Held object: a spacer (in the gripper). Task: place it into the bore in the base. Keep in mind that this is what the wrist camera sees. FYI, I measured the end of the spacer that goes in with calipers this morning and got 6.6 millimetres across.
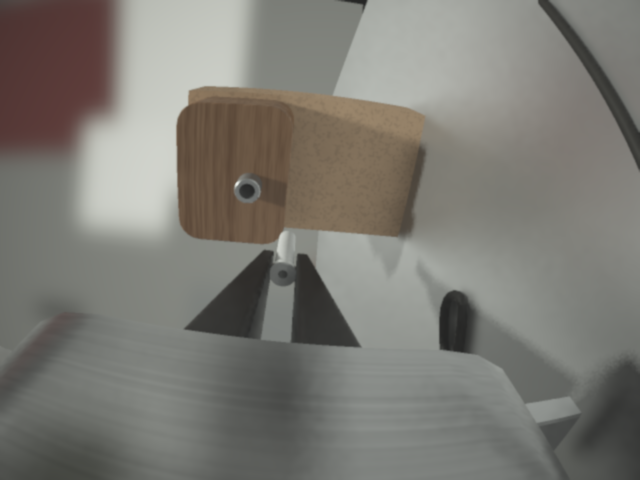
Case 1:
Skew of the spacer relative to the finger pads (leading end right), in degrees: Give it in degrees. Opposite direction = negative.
0
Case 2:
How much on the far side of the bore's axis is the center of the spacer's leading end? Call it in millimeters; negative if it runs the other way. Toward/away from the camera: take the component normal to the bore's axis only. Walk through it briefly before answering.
Leading end at (287, 238), bore at (247, 191)
Gap along the axis ≈ 12.8 mm
Pushed straight in, it lands at (288, 224)
Its miss has a component of 24.8 px away from the camera
Scale that way ≈ 2.11 px/mm
Offset = 24.8 / 2.11 = 11.8 mm
So: 11.8
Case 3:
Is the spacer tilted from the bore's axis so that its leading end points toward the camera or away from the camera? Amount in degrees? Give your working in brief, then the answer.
If it were straight, the spacer would be seen about 29° from end-on
It's seen about 21° from end-on
Its back end leans 29 - 21 = 8° toward the camera, so its leading end points away from the camera
So: away, 8°
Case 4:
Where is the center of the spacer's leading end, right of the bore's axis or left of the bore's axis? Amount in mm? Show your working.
Leading end at (287, 238), bore at (247, 191)
Gap along the axis ≈ 12.8 mm
Pushed straight in, it lands at (288, 224)
Its miss has a component of 46.9 px right
Scale that way ≈ 2.3 px/mm
Offset = 46.9 / 2.3 = 20.4 mm
So: right, 20.4 mm
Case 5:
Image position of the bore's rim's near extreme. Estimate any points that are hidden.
(248, 183)
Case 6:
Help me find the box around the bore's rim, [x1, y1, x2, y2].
[239, 183, 255, 199]
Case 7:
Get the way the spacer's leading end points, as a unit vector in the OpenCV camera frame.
[-0.04, -0.36, 0.93]
